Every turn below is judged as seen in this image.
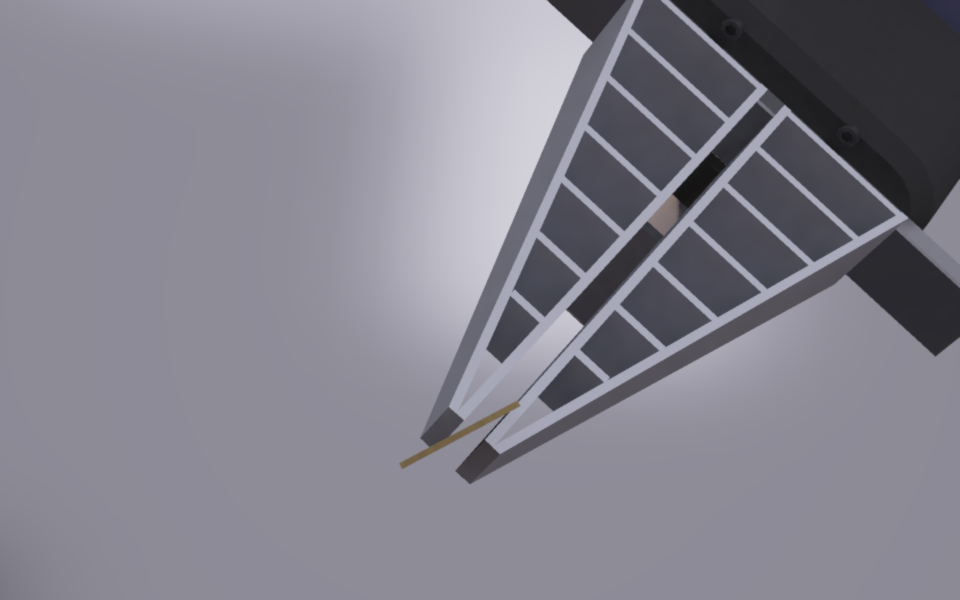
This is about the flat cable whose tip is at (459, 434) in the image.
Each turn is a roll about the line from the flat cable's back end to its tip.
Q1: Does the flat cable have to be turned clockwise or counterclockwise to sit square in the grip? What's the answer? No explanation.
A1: Counterclockwise
